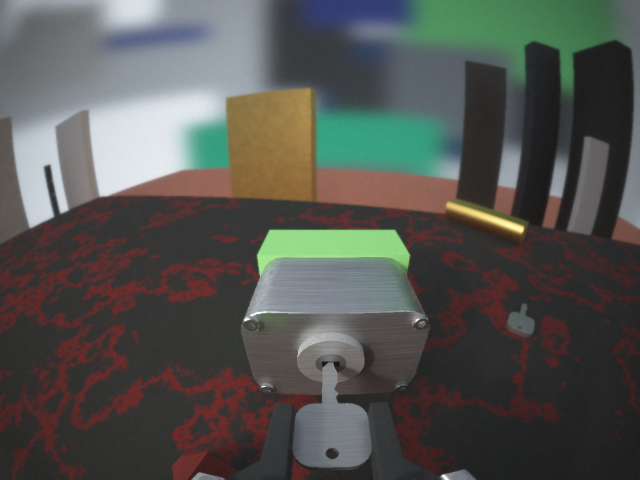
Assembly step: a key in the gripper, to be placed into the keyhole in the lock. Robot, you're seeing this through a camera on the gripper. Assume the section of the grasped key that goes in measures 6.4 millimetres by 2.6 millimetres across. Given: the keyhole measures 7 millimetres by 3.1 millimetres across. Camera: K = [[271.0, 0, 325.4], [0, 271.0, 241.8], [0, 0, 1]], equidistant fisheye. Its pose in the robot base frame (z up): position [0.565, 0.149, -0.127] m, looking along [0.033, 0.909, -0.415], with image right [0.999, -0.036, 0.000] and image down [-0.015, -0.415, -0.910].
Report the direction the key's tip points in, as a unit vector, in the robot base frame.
[0.04, 1.00, 0.00]
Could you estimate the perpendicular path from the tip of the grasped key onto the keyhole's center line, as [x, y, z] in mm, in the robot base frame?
[0.1, 0.0, 0.0]
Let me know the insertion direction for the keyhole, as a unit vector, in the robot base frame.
[0.04, 1.00, 0.00]
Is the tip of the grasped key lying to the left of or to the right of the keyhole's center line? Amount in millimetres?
Left, 0.1 mm
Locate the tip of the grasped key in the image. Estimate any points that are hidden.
(330, 364)
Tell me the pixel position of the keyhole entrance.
(330, 363)
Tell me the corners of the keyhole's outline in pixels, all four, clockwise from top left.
(322, 361), (339, 361), (339, 366), (322, 366)
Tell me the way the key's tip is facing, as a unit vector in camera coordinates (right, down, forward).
[0.00, -0.42, 0.91]
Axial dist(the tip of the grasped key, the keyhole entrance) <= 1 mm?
Yes
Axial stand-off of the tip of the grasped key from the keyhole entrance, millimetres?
0.1 mm
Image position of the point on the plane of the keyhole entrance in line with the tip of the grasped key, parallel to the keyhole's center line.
(330, 364)
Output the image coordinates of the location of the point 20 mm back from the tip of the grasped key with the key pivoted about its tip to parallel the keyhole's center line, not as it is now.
(331, 406)
